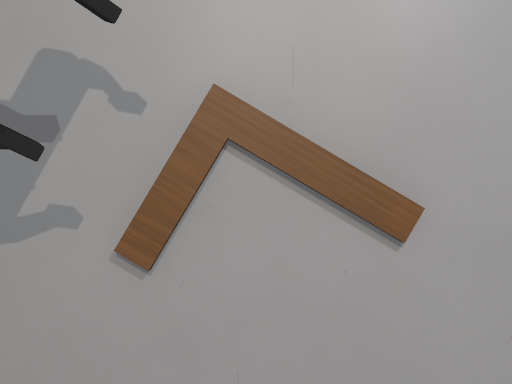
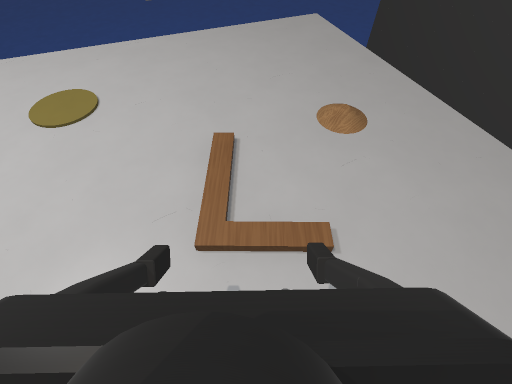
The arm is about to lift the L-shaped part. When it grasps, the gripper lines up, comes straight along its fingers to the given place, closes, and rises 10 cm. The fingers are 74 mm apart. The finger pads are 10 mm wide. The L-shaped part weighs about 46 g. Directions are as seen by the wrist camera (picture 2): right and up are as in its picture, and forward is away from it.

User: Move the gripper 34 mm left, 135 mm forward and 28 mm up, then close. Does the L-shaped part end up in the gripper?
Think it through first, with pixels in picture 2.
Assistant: Open fingertips: [179, 198] and [250, 197]
Their height above the table: 11 mm
Way in: clear.
The fingers overlap it by 5 mm from their tips.
Width at the pads: 26 mm
Once gripped, the pads press on it head-on.
Weight: about 46 g
Center of mass: [238, 201]
The pads can hold that.
Answer: Yes
